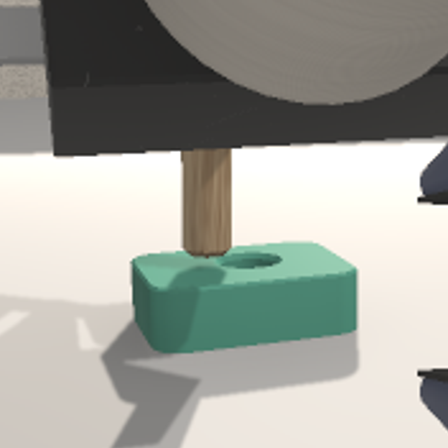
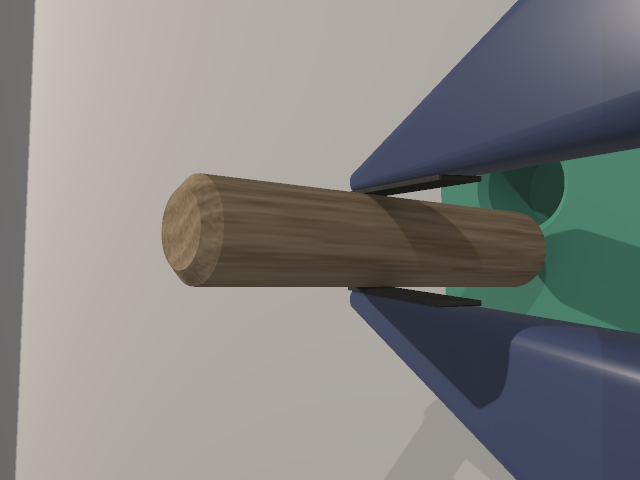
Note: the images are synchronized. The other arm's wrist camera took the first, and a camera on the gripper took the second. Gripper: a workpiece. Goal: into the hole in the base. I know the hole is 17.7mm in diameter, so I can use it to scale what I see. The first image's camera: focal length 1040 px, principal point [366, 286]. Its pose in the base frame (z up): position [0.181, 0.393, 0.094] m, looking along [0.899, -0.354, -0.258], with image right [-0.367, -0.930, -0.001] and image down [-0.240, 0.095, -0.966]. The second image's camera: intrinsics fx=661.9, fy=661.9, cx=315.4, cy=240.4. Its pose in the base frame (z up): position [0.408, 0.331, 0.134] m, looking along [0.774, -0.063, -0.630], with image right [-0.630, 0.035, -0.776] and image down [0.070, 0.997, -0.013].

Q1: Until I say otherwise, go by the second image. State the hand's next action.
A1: Shift the workpiece 13 mm up in the image and 3 mm farther from the camera. Then push it straight in.
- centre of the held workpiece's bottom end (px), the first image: [207, 254]
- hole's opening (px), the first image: [248, 260]
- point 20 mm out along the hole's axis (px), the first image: [246, 195]
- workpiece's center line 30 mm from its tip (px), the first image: [206, 154]
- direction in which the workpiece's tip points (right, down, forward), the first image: [-0.03, 0.97, 0.25]
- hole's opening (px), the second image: [519, 185]
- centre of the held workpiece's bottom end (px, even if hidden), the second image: [518, 249]
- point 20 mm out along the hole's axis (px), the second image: [455, 177]
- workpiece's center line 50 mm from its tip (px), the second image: [320, 237]
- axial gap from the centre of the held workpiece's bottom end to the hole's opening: 3 mm
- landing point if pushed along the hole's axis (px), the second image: [528, 250]
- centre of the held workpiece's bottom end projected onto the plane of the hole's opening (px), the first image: [207, 264]
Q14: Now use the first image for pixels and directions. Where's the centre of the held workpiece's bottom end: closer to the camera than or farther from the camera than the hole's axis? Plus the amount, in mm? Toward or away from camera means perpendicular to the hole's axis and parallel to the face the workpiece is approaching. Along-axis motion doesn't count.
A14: closer, 4 mm
